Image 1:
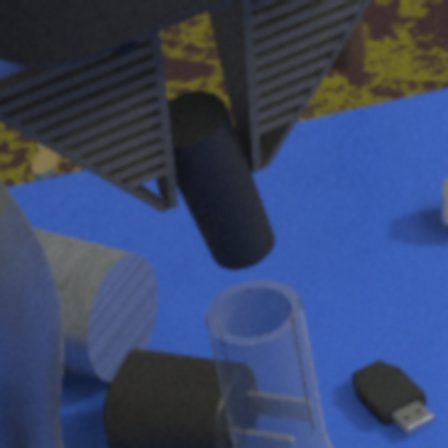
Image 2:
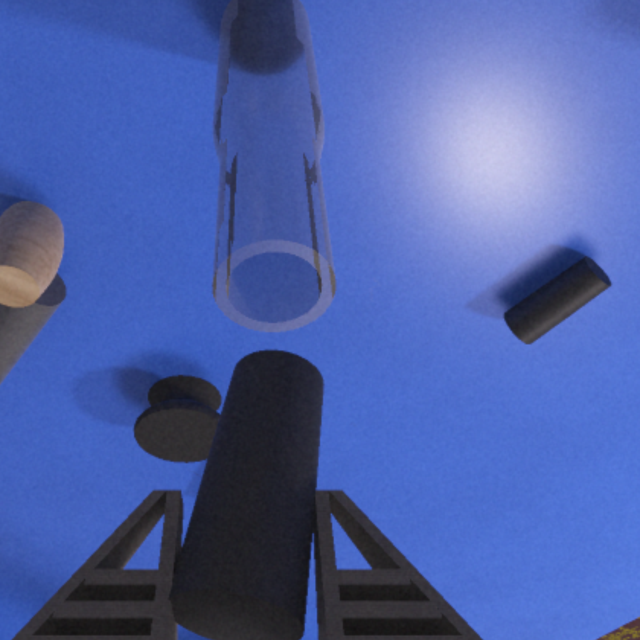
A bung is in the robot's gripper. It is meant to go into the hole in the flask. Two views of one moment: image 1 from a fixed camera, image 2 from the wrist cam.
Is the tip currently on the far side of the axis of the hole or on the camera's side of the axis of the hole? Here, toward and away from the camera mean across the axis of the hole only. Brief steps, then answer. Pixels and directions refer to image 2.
Image 2: tip at (278, 381), hole at (274, 289)
Image 1: tip at (243, 245), hole at (253, 312)
Let g be the gap along the axis, d the offset away from image 2's camera, and s the offset to the right in image 2
s ≈ 0.1 mm
In image 2 it looks 12.7 mm out along the axis: 0.67 g + 0.74 d = 12.7
In image 1 it looks 12.7 mm out along the axis: 0.76 g - 0.6 d + 0.25 s = 12.7
Solving: g = 17.6 mm, d = 1.2 mm
Final answer: far side

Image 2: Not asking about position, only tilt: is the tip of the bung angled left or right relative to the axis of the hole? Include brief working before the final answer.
Tip at (278, 381)
30 mm back along its center line: (239, 593)
If it were straight, that would be at (286, 598)
The difference has a component of 46.7 px left
At about 9.38 px/mm, that's 46.7 / 9.38 = 5.0 mm
Its tail end leans asin(5.0 / 30) = 10° that way, so its tip points right
Final answer: right

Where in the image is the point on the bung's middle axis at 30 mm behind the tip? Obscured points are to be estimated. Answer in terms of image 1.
(193, 130)

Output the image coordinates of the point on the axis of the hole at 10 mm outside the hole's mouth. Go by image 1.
(245, 273)

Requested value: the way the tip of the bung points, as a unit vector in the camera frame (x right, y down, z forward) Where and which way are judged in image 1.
[0.21, 0.58, 0.79]

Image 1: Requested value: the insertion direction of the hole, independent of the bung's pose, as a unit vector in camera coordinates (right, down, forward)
[0.07, 0.66, 0.75]

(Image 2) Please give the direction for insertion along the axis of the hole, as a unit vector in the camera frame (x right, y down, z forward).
[0.00, -0.73, 0.68]

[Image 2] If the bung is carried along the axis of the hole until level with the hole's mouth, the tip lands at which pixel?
(274, 294)

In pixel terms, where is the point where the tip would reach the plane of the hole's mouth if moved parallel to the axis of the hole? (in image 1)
(257, 315)
